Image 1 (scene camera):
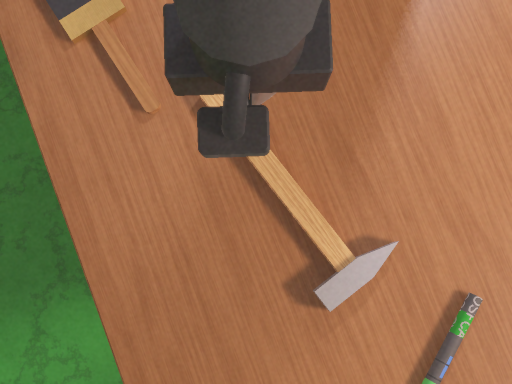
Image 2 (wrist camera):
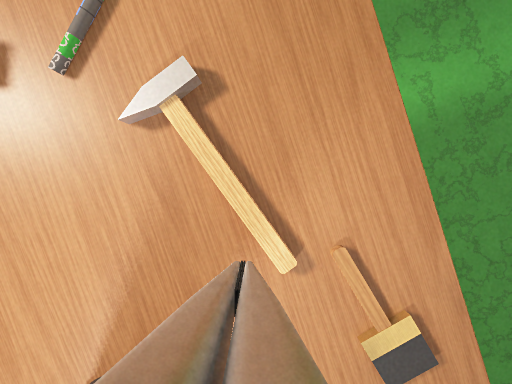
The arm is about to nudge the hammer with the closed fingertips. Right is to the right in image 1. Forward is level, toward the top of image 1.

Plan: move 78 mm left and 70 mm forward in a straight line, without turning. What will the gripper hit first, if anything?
Nothing
